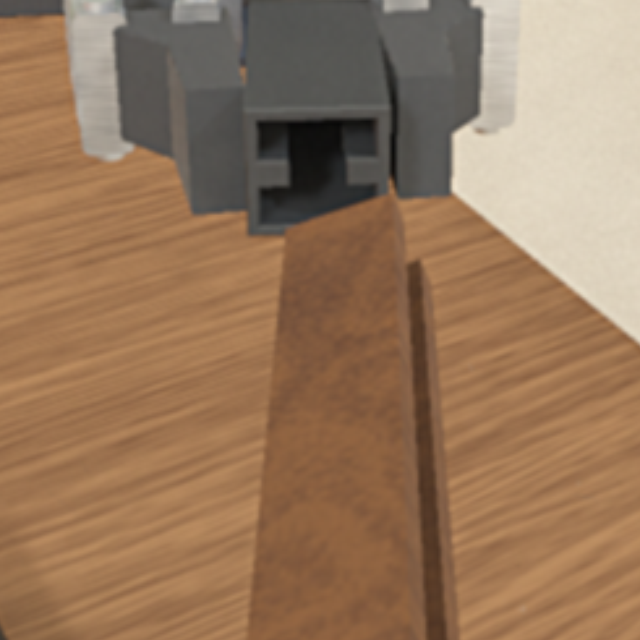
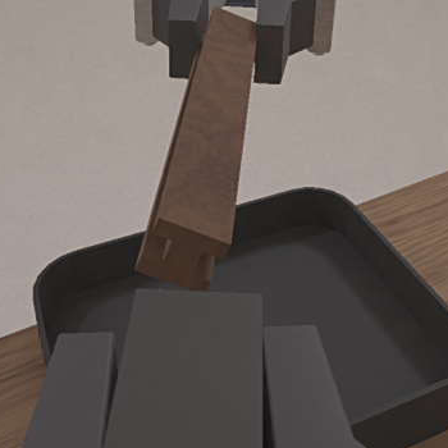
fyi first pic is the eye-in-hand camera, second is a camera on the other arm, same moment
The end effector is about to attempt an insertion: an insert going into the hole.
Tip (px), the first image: [359, 257]
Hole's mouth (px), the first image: [317, 173]
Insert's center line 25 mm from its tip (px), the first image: [359, 374]
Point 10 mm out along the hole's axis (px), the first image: [319, 209]
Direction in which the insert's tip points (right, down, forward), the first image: [-0.04, -0.41, 0.91]
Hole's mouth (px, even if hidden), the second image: [199, 334]
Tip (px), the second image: [181, 257]
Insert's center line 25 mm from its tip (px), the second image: [199, 173]
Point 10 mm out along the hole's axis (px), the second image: [203, 286]
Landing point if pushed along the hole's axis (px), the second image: [170, 342]
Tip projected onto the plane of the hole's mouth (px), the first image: [352, 186]
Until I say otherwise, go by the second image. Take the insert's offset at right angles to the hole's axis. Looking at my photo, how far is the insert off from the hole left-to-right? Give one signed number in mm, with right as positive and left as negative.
-5 mm
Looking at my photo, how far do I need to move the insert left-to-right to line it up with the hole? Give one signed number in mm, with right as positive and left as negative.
+5 mm
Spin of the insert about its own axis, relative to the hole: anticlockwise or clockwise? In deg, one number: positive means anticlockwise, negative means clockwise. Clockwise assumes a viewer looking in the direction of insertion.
+21
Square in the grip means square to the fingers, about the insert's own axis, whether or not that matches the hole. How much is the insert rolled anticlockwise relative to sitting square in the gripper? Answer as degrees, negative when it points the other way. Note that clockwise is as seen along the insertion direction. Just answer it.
+21
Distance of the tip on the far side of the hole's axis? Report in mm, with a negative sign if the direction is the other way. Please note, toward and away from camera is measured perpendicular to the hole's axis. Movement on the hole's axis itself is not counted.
+3
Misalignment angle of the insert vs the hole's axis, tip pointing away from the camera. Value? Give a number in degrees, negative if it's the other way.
0
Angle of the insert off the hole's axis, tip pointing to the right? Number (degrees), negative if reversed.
-3
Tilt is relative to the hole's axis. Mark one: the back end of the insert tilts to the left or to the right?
right
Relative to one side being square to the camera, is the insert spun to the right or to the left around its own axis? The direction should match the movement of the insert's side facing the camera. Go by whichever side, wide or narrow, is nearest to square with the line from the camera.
Right
